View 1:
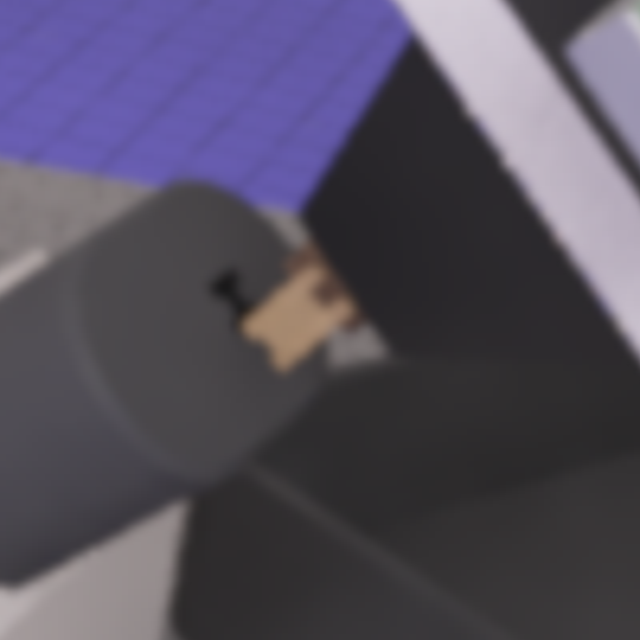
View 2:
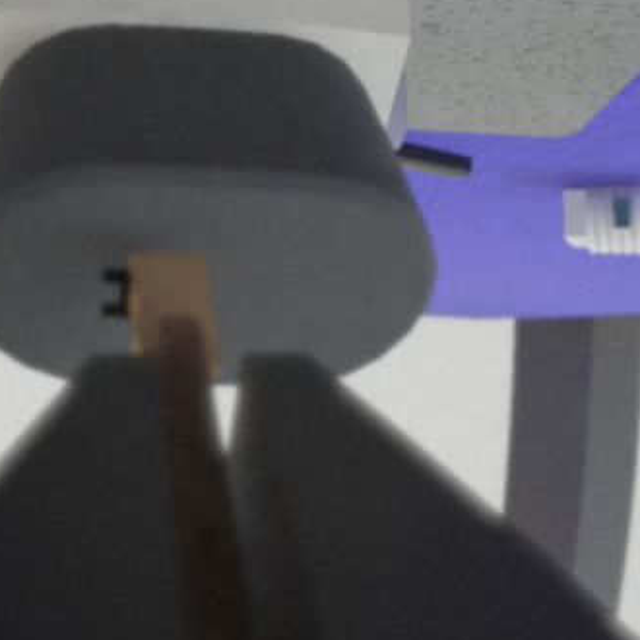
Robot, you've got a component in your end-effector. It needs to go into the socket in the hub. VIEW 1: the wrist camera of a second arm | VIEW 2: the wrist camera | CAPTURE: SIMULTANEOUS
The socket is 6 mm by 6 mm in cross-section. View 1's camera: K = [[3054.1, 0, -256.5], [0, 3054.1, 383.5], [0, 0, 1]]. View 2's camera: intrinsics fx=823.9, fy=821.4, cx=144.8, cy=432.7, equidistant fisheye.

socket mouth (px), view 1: [236, 301]
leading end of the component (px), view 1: [273, 337]
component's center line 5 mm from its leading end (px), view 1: [307, 308]
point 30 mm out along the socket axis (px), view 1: [484, 151]
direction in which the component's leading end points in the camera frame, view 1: [-0.51, 0.53, 0.67]
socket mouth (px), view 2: [136, 294]
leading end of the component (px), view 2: [166, 273]
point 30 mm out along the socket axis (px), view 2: [146, 626]
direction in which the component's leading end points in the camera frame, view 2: [-0.07, -0.88, 0.46]
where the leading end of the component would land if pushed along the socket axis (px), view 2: [164, 254]
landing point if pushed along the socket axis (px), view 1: [254, 348]

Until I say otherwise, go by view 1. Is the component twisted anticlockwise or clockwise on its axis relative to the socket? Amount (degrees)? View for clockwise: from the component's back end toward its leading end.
2 degrees anticlockwise

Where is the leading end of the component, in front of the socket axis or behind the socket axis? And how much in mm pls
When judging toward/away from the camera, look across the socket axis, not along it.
1.7 mm in front

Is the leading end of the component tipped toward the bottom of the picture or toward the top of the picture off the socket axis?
down

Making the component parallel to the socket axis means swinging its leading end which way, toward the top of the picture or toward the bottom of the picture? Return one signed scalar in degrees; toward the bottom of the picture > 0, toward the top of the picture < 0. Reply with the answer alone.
-9

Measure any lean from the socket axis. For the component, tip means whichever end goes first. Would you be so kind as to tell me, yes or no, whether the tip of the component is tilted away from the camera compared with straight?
Yes

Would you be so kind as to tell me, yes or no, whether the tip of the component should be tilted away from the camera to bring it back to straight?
No
